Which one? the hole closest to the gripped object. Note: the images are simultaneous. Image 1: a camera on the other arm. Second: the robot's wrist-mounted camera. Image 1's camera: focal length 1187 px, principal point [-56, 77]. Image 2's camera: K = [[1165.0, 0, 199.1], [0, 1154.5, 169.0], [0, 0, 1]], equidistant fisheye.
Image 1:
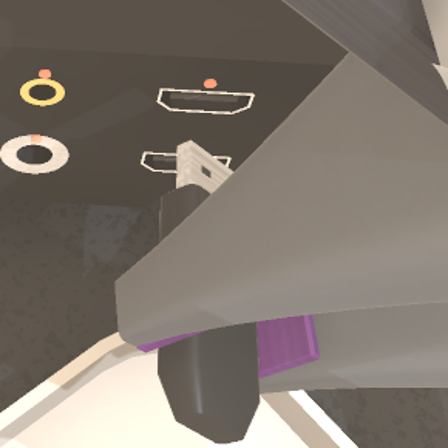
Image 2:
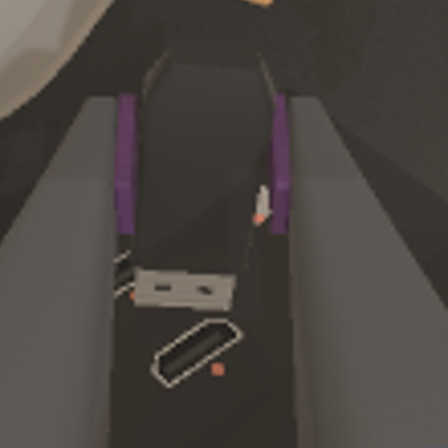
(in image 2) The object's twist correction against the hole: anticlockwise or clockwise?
The twist correction is anticlockwise.
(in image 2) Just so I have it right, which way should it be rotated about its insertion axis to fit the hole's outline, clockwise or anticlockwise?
Anticlockwise
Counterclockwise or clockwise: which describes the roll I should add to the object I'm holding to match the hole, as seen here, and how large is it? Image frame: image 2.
Counterclockwise, 42°.
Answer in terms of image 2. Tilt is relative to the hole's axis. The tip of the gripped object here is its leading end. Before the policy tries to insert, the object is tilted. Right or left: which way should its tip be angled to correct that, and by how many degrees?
Right, 3 degrees
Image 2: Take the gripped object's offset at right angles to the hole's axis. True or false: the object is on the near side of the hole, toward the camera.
False
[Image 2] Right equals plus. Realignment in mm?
2.4 mm
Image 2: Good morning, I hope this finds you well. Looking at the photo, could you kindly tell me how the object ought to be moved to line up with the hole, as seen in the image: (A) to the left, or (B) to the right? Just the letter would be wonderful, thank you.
B
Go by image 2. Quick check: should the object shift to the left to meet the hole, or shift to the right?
It should shift to the right.
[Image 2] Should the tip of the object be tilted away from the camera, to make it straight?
Yes
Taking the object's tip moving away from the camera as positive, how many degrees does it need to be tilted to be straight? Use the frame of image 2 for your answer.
2°
